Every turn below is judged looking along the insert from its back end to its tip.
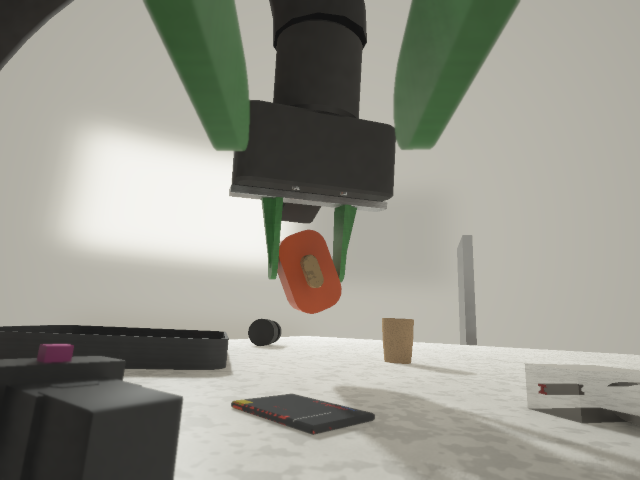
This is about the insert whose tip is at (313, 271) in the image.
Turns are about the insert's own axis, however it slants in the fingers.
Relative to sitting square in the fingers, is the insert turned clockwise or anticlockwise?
Clockwise
